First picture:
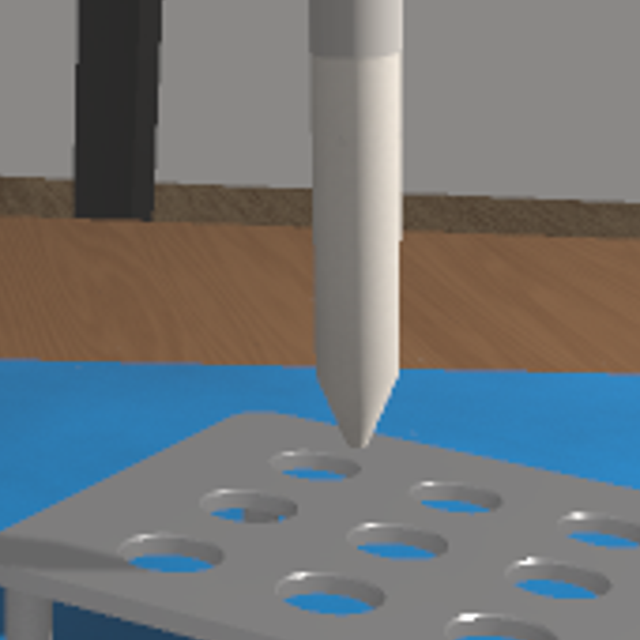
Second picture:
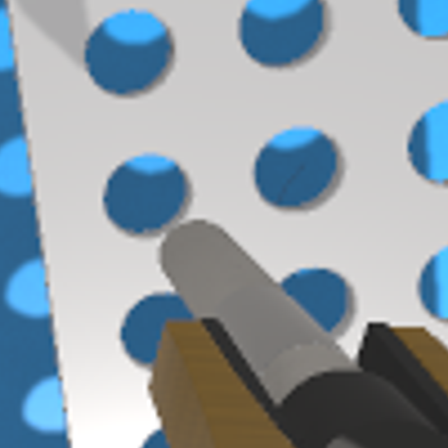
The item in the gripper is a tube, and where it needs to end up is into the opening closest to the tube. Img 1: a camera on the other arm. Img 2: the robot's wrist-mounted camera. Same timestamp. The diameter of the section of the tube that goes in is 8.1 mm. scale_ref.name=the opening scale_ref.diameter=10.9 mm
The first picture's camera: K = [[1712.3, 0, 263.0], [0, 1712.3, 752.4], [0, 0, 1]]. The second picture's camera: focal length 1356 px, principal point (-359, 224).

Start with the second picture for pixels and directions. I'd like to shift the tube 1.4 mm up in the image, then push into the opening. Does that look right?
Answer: No. Swing the tube's rear end 6.8 degrees right and 2.6 degrees down in the image, pivoting on its tip. Then make that move, and push it straight in.
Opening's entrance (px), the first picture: (330, 592)
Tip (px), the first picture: (357, 444)
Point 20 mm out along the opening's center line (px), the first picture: (349, 405)
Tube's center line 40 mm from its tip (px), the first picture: (355, 10)
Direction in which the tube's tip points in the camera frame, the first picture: [0.03, 0.85, 0.52]
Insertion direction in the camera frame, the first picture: [-0.08, 0.88, 0.46]
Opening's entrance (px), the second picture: (147, 196)
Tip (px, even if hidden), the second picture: (184, 240)
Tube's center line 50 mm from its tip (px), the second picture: (294, 373)
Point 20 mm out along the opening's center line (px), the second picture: (195, 237)
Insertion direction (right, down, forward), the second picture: [0.08, -0.26, 0.96]
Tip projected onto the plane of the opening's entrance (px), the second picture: (147, 207)
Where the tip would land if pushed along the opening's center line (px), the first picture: (341, 596)

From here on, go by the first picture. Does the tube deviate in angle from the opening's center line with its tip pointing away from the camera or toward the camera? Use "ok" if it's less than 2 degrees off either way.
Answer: Away

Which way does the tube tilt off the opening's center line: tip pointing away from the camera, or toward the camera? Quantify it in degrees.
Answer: Away, 4.3 degrees
